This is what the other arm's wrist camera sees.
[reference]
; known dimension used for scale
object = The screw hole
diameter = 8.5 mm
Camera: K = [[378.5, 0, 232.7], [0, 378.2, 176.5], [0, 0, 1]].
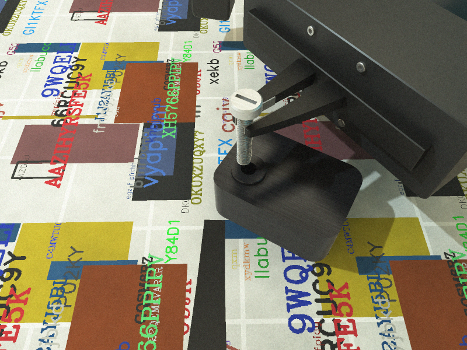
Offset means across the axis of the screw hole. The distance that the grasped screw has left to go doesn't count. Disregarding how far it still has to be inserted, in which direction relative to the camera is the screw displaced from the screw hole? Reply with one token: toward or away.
away
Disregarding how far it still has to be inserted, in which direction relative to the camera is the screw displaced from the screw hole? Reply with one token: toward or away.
away
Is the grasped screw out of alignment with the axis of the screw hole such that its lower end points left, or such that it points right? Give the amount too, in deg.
0°
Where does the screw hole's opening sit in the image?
[248, 168]
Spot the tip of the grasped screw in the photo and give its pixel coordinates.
[243, 159]
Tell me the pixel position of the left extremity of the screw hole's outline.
[240, 167]
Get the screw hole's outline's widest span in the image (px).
16 px
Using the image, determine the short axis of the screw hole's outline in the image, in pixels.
13 px
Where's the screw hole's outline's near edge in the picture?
[248, 174]
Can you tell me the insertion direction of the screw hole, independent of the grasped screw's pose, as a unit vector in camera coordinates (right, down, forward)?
[0.00, 0.56, 0.83]
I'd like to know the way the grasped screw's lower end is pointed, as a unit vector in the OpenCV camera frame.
[0.00, 0.56, 0.83]
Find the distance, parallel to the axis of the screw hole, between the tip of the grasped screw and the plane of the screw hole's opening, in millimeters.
1.8 mm
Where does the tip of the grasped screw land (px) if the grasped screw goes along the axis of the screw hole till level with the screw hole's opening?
[243, 161]
